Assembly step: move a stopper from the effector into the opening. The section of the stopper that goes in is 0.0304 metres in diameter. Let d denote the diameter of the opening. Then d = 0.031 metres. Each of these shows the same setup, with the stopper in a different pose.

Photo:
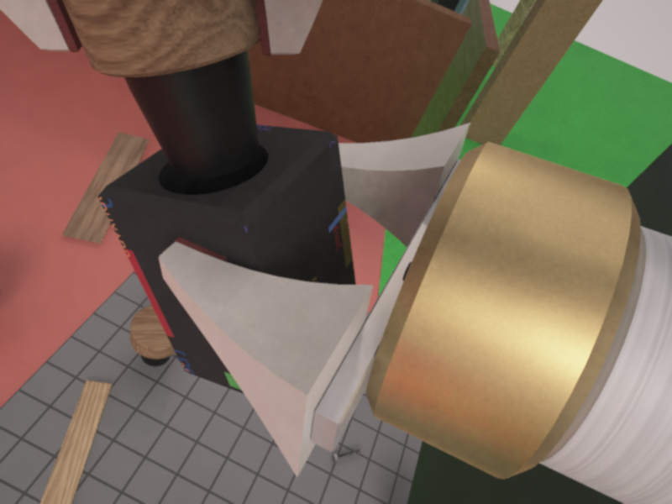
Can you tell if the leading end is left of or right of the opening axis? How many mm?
right, 1.3 mm
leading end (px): (216, 156)
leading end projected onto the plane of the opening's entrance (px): (217, 160)
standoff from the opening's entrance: 1.3 mm

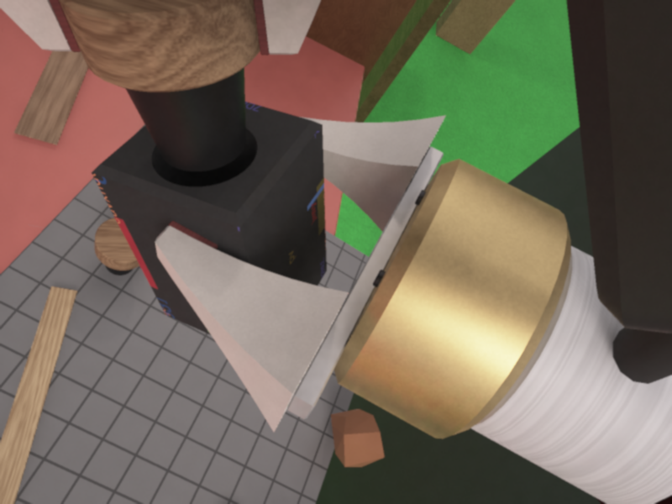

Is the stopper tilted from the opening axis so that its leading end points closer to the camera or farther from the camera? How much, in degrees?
0°

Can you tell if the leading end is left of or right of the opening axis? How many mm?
right, 0.2 mm
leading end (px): (203, 143)
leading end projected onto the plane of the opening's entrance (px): (205, 150)
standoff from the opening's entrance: 2.8 mm

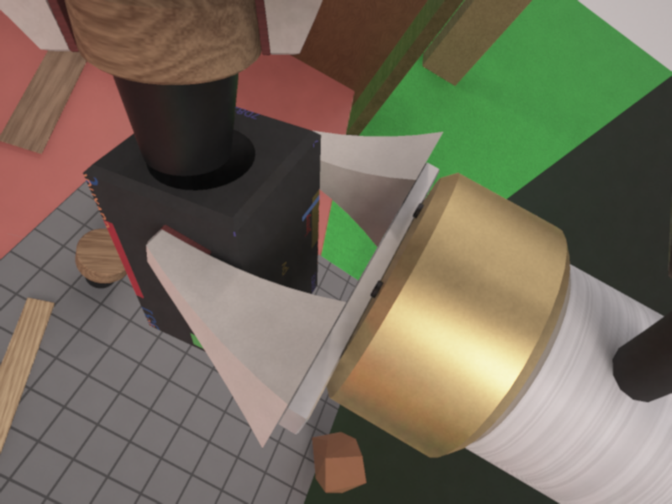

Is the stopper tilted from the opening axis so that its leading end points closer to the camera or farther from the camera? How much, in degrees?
closer, 2°

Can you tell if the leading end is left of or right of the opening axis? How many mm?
left, 3.6 mm
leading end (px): (187, 150)
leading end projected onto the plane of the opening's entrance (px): (188, 155)
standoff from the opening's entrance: 1.7 mm
